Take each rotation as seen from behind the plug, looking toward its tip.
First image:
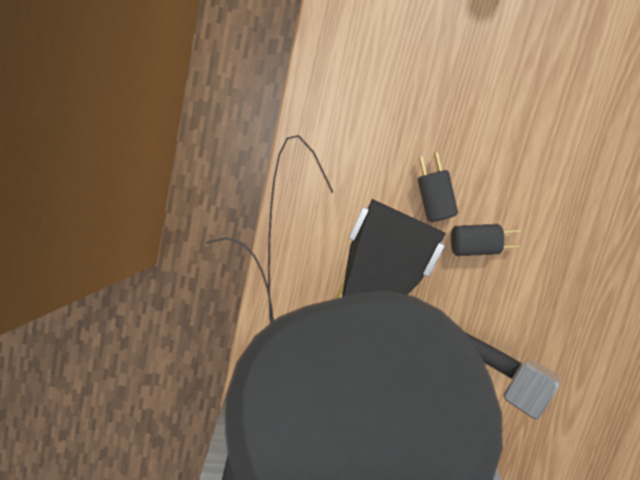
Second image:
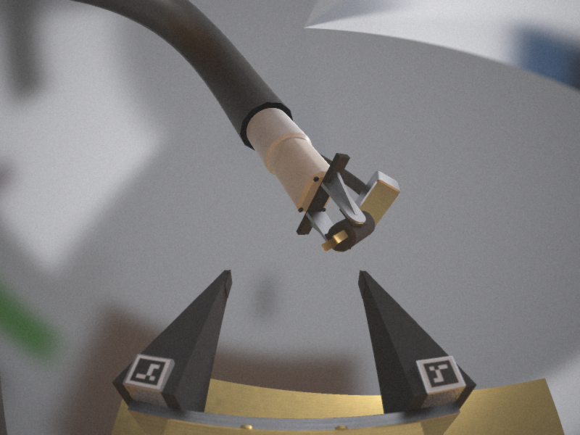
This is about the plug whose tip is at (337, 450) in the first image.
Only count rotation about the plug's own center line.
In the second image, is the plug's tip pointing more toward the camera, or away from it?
toward
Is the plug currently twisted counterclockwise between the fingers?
yes
